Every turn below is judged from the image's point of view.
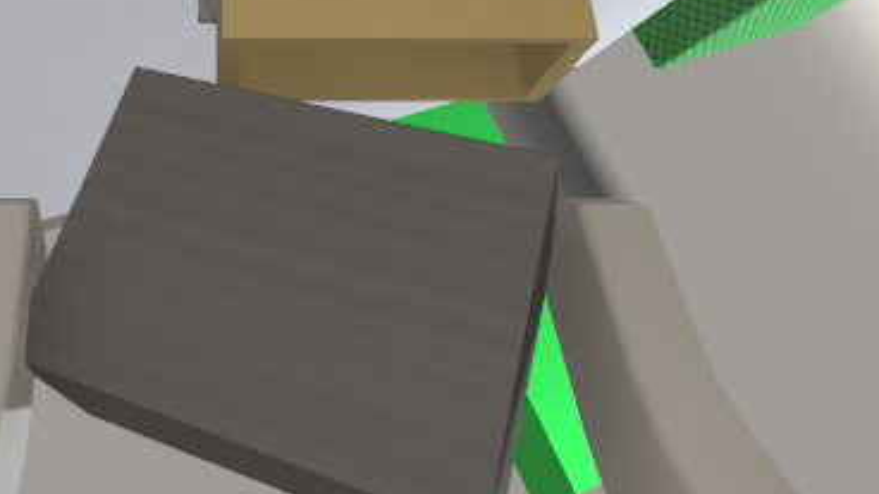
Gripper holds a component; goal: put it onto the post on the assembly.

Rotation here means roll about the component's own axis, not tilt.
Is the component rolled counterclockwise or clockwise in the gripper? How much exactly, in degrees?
counterclockwise, 17°
